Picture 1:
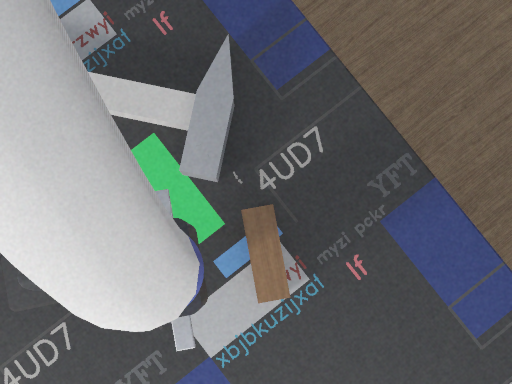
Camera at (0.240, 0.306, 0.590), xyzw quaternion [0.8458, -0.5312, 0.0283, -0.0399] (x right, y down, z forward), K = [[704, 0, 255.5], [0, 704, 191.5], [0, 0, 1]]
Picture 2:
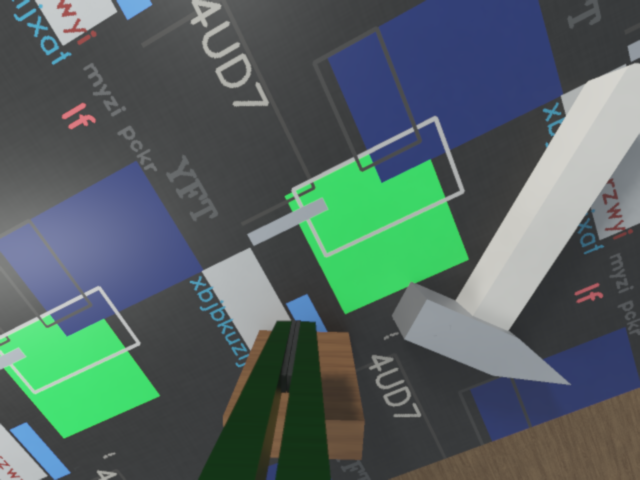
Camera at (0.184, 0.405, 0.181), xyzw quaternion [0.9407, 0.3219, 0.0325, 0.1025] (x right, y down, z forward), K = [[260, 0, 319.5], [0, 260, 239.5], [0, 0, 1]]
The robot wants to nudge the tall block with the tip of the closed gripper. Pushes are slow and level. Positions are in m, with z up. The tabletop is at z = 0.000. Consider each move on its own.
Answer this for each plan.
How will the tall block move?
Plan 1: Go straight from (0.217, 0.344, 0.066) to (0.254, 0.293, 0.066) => It starts to tip over.
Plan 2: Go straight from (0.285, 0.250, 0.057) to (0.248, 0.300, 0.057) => It starts to tip over.
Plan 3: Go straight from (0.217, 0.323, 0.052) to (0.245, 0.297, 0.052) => It starts to tip over.
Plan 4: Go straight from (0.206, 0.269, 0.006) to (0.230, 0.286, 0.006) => It slides along with almost no turn.
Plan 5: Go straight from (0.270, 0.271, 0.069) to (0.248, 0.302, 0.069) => It starts to tip over.
